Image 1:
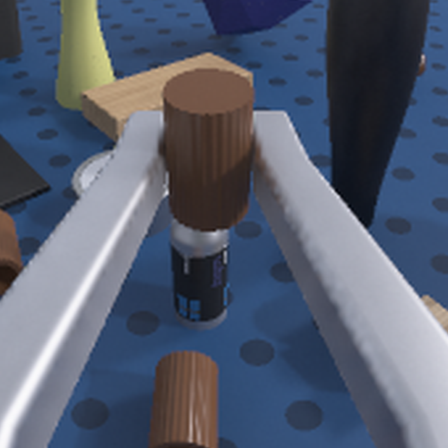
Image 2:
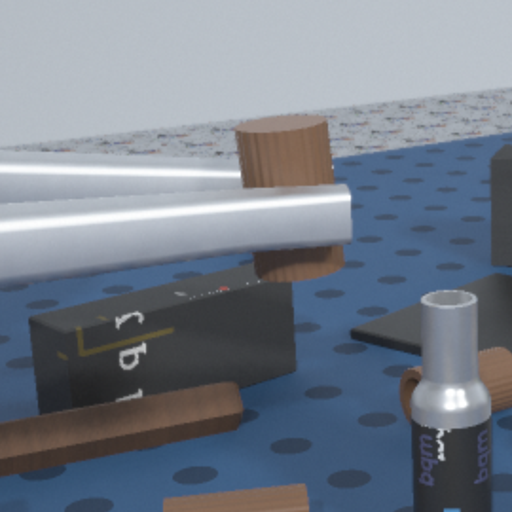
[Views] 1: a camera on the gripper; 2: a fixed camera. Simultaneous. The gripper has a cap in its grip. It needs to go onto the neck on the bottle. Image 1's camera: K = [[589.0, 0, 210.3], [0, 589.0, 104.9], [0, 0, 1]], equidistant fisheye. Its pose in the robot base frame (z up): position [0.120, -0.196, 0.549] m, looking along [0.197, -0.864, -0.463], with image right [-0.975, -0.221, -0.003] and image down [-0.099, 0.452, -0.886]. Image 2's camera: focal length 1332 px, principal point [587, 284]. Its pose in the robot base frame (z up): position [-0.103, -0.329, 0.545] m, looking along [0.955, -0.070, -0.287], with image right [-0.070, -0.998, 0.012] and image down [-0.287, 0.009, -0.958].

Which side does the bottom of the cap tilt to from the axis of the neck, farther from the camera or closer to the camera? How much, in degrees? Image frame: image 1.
4° farther

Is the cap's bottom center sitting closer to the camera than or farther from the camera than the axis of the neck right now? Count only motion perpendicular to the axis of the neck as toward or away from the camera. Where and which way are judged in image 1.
closer

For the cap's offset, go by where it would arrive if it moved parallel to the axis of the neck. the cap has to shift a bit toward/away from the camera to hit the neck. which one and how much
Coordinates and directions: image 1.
away, 28.9 mm
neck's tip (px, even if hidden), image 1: [197, 165]
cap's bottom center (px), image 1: [209, 204]
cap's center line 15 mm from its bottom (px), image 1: [208, 146]
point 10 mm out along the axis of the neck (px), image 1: [197, 131]
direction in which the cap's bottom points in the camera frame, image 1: [0.00, 0.85, 0.53]
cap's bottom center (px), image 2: [300, 268]
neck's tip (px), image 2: [449, 298]
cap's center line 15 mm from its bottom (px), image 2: [289, 191]
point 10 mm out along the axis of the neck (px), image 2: [448, 249]
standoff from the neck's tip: 9.1 mm
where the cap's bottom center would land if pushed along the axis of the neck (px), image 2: [302, 314]
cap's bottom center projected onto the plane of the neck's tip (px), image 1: [209, 237]

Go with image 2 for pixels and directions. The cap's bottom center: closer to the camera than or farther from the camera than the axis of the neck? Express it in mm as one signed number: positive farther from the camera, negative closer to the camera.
-6.8

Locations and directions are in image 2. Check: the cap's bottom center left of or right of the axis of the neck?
left
